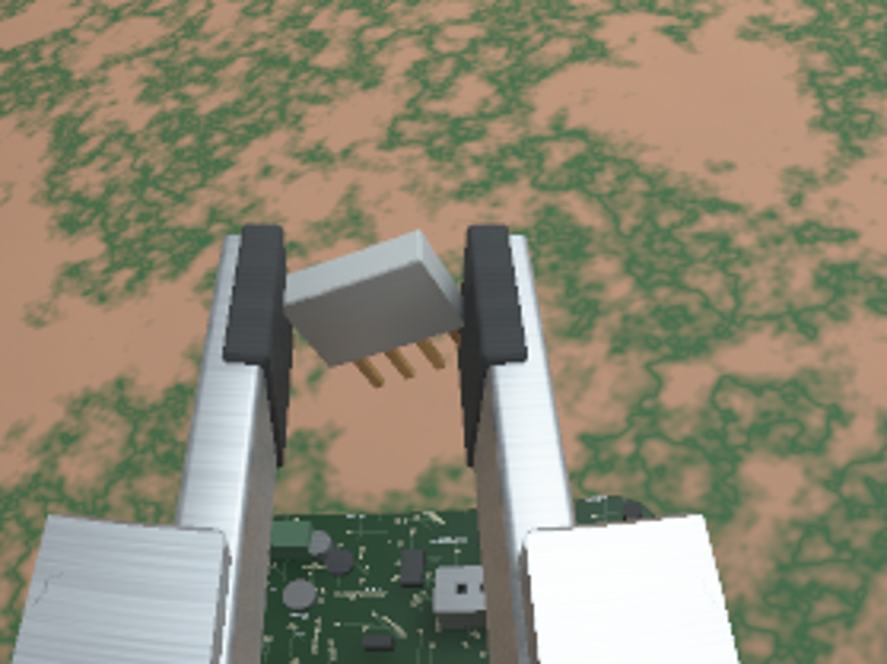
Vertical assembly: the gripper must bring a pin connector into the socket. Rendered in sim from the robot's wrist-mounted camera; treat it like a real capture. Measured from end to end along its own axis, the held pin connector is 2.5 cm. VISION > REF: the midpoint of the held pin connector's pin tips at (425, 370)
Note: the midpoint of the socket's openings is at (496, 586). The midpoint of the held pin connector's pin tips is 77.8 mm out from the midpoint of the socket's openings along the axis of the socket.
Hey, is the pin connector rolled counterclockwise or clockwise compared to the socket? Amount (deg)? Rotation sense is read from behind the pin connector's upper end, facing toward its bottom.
counterclockwise, 5 degrees

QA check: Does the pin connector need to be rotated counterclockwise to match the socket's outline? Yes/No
No

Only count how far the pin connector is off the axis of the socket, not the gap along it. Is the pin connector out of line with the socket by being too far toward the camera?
No

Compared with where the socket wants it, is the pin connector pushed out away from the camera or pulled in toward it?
Pushed out

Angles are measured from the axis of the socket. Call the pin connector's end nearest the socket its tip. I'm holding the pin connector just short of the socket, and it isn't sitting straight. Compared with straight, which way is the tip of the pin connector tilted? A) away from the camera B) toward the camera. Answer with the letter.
B

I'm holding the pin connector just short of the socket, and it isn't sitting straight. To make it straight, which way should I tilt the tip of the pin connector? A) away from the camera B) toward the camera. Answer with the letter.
A

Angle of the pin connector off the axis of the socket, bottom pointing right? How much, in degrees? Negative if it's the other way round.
13

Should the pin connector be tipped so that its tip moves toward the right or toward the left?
Its tip should move toward the left.
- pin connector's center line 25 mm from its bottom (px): (348, 268)
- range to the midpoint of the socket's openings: 20.7 cm
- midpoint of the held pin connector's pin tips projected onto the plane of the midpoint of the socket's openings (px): (491, 573)
